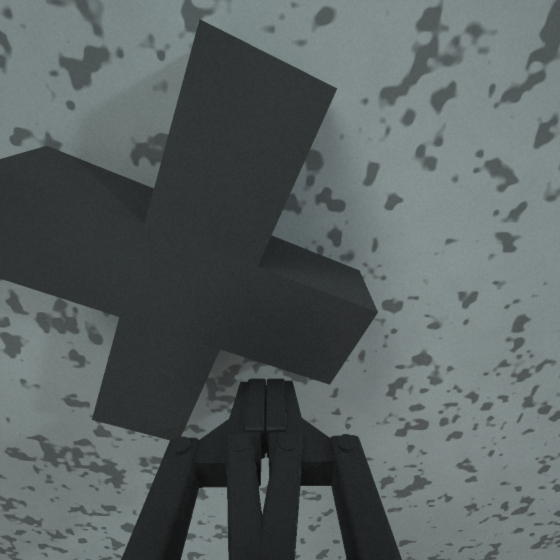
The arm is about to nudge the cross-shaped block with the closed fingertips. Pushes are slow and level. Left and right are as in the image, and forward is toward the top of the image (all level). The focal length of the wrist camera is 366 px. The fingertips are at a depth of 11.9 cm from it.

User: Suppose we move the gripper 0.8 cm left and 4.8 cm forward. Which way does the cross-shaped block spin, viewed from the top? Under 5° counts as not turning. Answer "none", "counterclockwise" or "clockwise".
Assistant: counterclockwise
